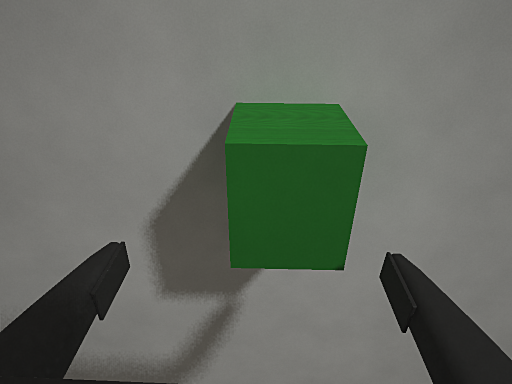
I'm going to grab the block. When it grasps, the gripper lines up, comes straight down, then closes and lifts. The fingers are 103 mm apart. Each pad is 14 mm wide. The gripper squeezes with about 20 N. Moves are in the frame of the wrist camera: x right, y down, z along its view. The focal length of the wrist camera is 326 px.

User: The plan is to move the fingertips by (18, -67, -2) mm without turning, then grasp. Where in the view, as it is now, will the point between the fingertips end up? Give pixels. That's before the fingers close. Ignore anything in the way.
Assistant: (301, 92)

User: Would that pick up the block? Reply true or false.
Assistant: false

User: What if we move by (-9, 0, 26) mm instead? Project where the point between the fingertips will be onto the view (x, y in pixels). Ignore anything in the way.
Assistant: (236, 248)
